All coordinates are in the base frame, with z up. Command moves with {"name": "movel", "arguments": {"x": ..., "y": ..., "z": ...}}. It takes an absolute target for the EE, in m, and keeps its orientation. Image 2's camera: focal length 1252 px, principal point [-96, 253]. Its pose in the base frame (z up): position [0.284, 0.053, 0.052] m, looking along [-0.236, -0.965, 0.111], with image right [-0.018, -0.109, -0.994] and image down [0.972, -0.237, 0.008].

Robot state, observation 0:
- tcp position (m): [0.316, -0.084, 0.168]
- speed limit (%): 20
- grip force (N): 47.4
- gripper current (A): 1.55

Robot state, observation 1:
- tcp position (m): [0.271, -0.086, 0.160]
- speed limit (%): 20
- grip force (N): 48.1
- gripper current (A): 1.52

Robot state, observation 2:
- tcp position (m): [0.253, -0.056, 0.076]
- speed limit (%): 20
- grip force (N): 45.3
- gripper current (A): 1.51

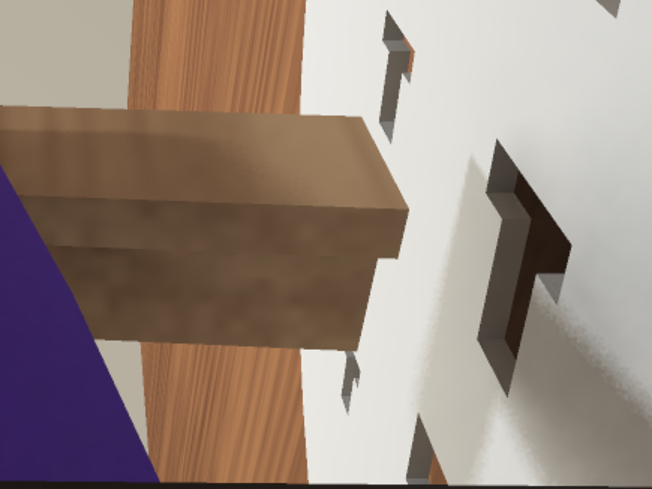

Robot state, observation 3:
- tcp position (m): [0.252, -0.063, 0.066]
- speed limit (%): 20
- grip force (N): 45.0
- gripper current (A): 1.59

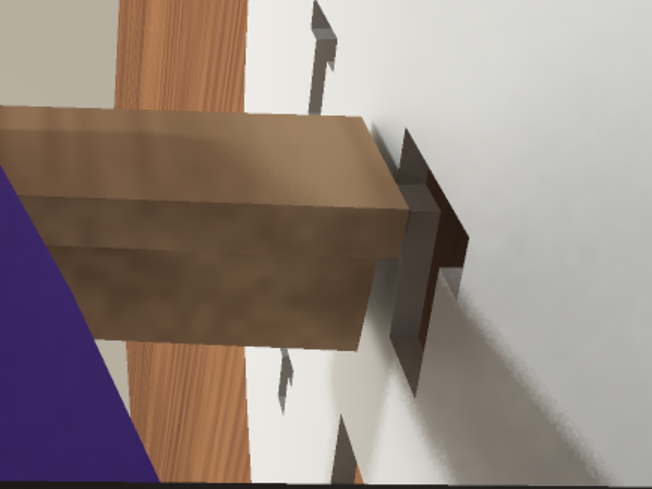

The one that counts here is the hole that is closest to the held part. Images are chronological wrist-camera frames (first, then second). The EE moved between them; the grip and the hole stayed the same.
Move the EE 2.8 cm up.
{"name": "movel", "arguments": {"x": 0.252, "y": -0.063, "z": 0.094}}
